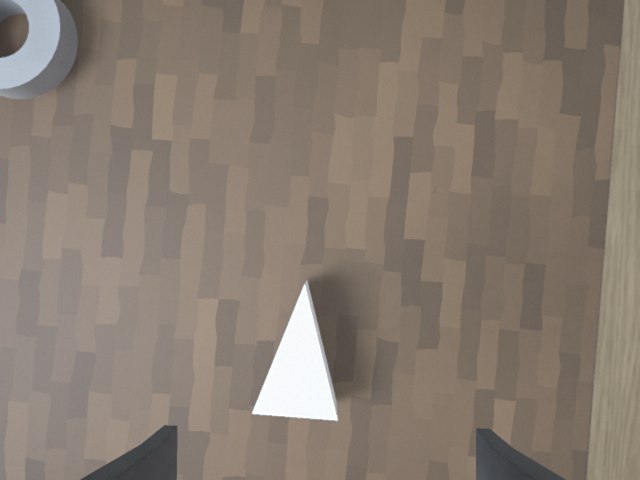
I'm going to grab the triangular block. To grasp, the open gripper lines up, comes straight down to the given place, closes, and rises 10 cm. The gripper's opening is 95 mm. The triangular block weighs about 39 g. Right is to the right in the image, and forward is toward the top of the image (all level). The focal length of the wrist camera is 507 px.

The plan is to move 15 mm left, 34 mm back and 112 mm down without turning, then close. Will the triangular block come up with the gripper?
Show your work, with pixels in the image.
Open fingertips: [210, 429] and [386, 431]
Their height above the table: 10 mm
Way in: clear.
Between the pads: nothing. They close 4 mm to the side of it.
Answer: No
